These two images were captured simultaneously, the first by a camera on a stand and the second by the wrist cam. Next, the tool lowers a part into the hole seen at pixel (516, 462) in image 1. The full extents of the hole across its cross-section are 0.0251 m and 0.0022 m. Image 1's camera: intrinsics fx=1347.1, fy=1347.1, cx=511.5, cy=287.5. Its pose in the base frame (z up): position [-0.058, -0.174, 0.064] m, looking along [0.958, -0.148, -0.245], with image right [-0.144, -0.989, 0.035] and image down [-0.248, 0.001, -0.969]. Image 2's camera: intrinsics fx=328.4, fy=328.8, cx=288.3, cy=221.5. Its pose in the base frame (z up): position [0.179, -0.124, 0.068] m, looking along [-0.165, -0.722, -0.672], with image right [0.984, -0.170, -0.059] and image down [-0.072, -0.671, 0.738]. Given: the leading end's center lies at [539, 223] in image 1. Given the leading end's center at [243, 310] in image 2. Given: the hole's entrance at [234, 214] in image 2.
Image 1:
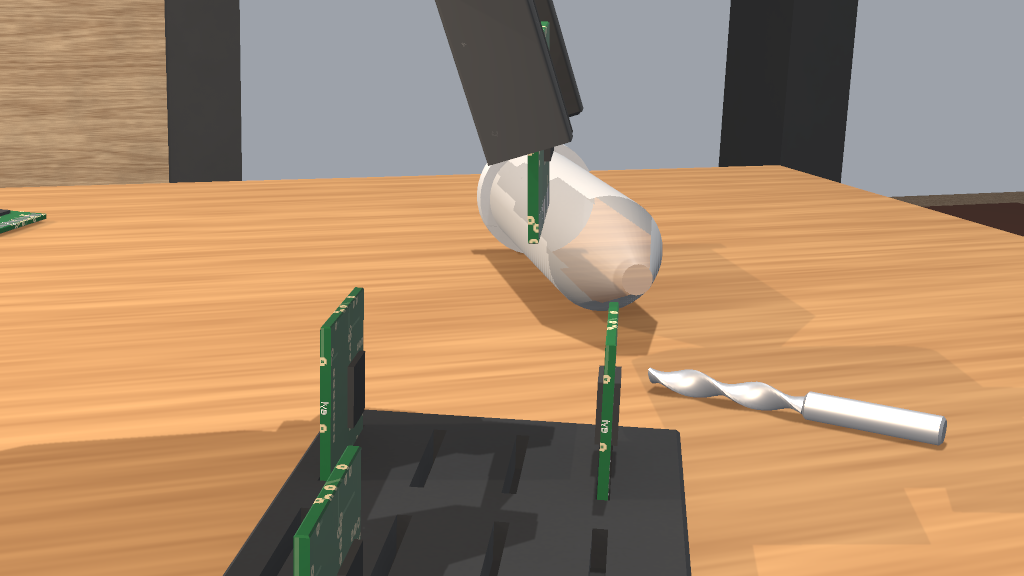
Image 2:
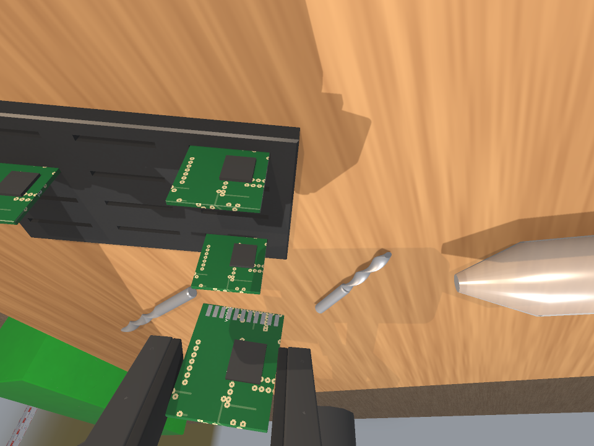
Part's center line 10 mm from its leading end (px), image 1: [539, 161]
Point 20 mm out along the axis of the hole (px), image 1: [521, 341]
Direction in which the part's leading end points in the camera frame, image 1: [0.01, 0.95, 0.31]

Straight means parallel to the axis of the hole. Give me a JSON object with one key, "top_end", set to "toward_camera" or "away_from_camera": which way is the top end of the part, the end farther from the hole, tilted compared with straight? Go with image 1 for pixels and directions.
{"top_end": "toward_camera"}

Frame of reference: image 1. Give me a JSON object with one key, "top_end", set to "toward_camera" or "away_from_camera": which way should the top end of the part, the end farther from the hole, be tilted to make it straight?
{"top_end": "away_from_camera"}
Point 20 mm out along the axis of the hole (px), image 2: [224, 258]

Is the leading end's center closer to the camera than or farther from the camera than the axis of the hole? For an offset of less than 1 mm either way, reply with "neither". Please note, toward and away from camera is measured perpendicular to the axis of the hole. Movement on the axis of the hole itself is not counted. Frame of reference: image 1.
Farther
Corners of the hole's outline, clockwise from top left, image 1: [516, 434], [529, 435], [516, 494], [501, 493]
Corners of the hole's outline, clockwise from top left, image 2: [200, 209], [268, 215], [268, 219], [201, 213]
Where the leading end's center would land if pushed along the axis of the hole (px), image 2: [258, 219]

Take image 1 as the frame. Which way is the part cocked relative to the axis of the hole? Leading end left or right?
Right

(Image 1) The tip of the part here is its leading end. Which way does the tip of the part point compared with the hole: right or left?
Right
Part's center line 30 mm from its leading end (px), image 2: [215, 424]
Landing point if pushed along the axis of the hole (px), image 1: [530, 443]
